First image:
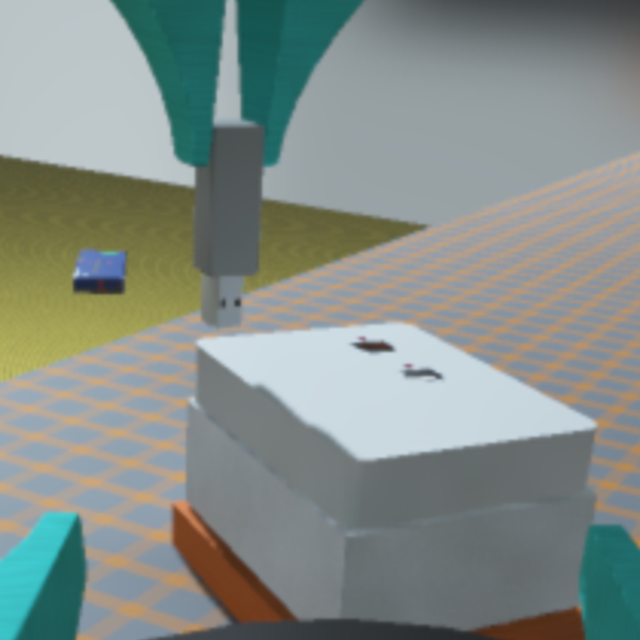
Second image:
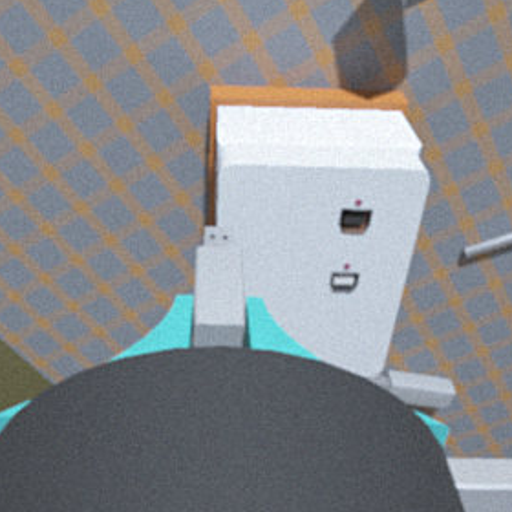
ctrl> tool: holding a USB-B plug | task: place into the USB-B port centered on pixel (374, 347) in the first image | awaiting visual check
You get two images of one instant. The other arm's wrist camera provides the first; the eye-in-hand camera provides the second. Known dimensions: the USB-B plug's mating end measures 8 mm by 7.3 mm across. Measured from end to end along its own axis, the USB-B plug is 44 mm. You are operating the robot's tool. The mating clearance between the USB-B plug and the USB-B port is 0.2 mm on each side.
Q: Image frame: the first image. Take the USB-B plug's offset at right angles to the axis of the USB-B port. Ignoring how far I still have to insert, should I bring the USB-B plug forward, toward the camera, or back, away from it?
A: I should bring it back.
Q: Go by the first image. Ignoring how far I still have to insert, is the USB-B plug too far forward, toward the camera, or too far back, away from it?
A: It's too far forward.
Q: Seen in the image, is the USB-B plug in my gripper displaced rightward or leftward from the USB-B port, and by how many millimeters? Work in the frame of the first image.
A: Leftward, 35.6 mm
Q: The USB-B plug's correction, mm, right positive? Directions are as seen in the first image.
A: 35.6 mm
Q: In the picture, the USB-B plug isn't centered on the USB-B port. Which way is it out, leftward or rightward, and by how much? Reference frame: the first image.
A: Leftward, 35.6 mm
